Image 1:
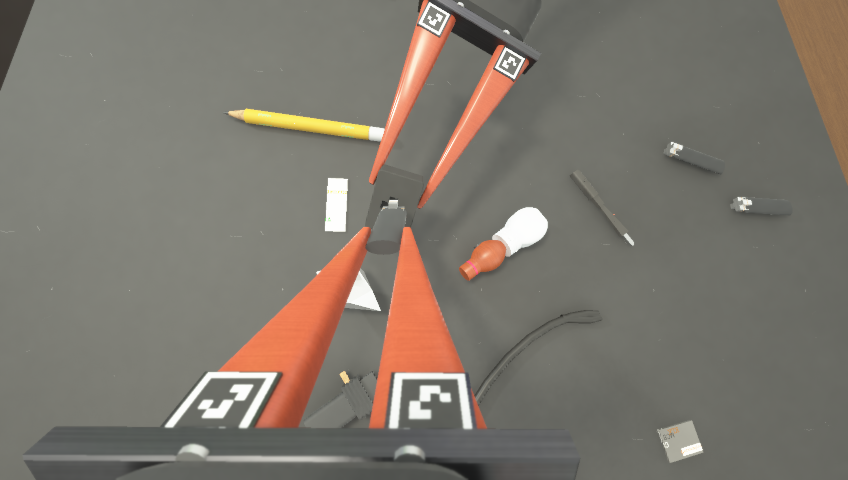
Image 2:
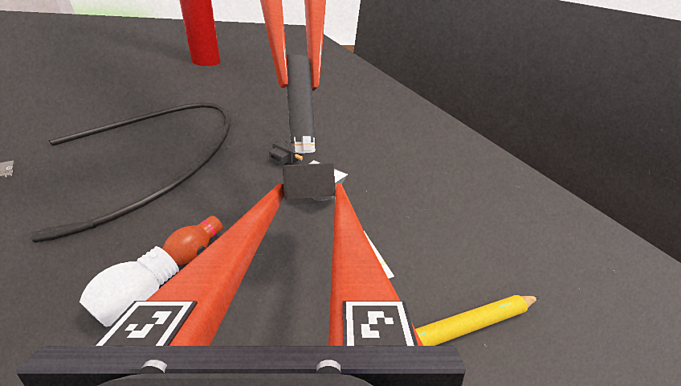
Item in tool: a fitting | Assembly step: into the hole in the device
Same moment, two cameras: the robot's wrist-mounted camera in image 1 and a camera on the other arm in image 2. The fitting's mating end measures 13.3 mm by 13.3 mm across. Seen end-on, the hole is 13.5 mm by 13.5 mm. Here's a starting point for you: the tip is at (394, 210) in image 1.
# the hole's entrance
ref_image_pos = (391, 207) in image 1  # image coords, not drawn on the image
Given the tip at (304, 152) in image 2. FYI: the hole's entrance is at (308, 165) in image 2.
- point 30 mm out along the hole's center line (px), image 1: (386, 222)
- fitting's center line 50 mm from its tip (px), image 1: (385, 240)
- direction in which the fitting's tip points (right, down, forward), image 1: [0.00, -0.37, 0.93]
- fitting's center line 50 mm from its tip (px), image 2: (298, 72)
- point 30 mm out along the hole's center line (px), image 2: (305, 119)
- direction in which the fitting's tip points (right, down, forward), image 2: [0.06, 1.00, 0.05]
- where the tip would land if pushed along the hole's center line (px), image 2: (304, 165)
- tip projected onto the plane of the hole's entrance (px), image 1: (395, 206)

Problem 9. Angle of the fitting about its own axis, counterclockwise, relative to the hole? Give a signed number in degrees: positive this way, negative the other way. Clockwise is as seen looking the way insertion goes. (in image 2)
+17

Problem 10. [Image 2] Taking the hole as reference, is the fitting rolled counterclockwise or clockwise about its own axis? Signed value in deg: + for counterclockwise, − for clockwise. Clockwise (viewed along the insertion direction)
+17

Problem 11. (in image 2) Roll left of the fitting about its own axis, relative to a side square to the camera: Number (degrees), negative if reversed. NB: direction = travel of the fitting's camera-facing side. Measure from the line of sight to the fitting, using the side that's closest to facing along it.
-20

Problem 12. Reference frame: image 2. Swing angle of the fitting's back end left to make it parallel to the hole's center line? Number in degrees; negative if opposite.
0

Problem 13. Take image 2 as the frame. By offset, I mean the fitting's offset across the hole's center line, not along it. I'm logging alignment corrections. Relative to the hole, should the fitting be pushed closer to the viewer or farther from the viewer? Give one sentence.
It should be pushed farther from the viewer.

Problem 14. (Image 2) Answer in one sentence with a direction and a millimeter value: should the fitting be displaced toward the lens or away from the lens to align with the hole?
It should be displaced 2.0 mm away from the lens.
